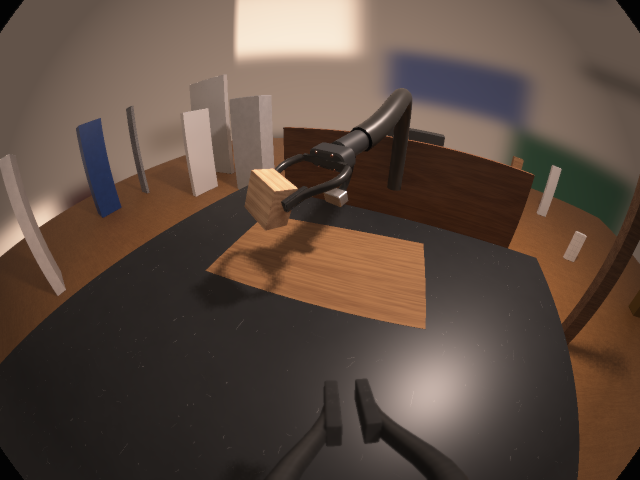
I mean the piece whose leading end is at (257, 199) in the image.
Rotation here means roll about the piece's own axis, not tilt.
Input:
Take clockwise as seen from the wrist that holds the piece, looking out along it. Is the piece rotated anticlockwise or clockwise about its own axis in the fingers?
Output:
Anticlockwise
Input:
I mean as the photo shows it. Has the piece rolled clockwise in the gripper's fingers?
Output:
Yes
